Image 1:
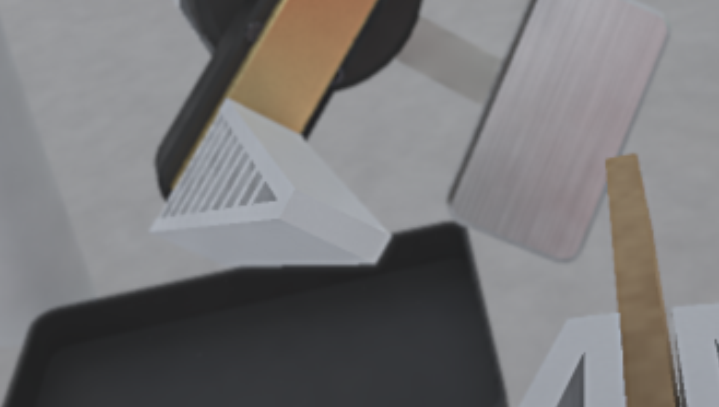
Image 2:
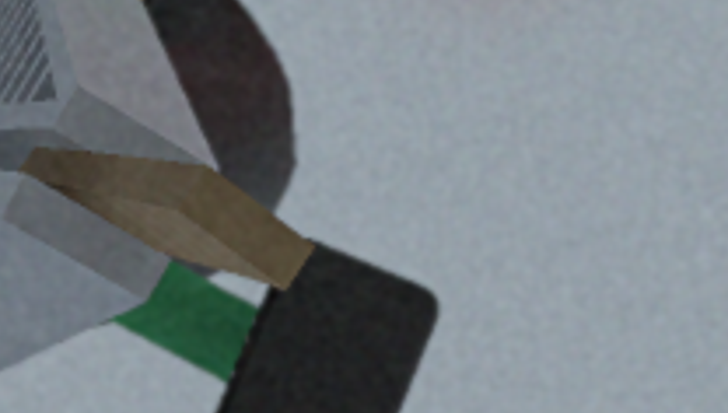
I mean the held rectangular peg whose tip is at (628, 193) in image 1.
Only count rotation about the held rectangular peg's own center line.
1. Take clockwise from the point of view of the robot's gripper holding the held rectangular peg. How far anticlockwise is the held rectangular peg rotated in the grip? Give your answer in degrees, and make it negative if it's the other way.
5.3

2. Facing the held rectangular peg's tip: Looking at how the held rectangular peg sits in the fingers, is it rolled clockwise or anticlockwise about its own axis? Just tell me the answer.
clockwise

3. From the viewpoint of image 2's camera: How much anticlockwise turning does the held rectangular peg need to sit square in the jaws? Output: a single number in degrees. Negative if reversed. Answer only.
5.3

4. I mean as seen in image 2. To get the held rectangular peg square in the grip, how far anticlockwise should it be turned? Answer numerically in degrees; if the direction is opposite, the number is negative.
5.3
